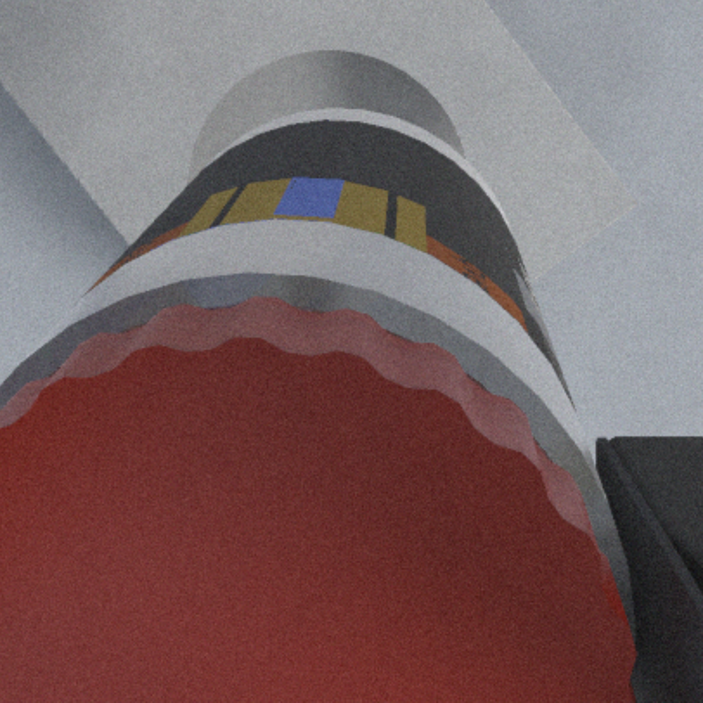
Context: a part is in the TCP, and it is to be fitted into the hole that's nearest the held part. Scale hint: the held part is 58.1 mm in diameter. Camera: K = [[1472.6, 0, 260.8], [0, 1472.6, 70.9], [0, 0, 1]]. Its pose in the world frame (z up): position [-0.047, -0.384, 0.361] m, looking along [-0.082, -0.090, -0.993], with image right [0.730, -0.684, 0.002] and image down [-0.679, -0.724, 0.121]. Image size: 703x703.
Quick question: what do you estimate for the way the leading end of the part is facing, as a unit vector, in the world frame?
[0.05, -0.10, -0.99]

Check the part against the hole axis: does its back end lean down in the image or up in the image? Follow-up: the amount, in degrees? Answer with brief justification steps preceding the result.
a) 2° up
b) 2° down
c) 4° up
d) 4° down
Leading end at (339, 284)
50 mm back along its center line: (321, 371)
If it were straight, that would be at (360, 386)
The difference has a component of 14.3 px up in the image
At about 7.5 px/mm, that's 14.3 / 7.5 = 1.9 mm
Its back end leans asin(1.9 / 50) = 2° that way, so its leading end points down in the image
=> a

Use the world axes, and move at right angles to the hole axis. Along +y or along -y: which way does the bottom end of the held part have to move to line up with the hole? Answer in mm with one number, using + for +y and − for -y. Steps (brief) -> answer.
Move right ≈ 1.5 mm, along [0.73, -0.68, 0.00]
Move down in the image ≈ -0.6 mm, along [-0.68, -0.73, 0.00]
y: 1.5 × -0.68 + -0.6 × -0.73 = -0.6 mm
=> -0.6

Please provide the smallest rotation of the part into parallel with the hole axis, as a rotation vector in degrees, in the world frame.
[6, 3, 0]

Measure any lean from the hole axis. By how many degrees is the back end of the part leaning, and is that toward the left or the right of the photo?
6°, toward the left.
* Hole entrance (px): (328, 190)
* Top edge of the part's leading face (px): (341, 119)
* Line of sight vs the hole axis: 12°
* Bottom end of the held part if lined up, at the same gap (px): (348, 280)
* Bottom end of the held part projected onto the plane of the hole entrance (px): (321, 193)
